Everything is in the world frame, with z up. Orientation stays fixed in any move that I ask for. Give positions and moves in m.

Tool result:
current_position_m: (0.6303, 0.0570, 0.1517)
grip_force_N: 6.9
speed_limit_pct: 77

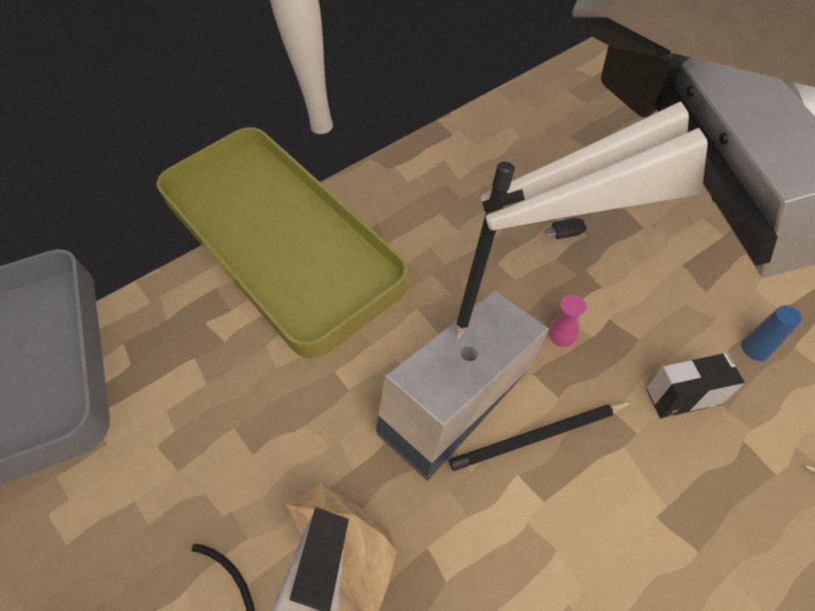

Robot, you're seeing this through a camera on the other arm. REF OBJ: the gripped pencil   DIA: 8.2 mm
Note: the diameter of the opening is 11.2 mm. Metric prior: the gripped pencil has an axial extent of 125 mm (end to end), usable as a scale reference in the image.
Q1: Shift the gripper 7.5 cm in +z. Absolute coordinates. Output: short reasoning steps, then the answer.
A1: Now at (0.6303, 0.0570, 0.1517)
Move by (0.0000, 0.0000, 0.0750)
x: 0.6303 + 0.0000 = 0.6303
y: 0.0570 + 0.0000 = 0.0570
z: 0.1517 + 0.0750 = 0.2267
=> (0.6303, 0.0570, 0.2267)
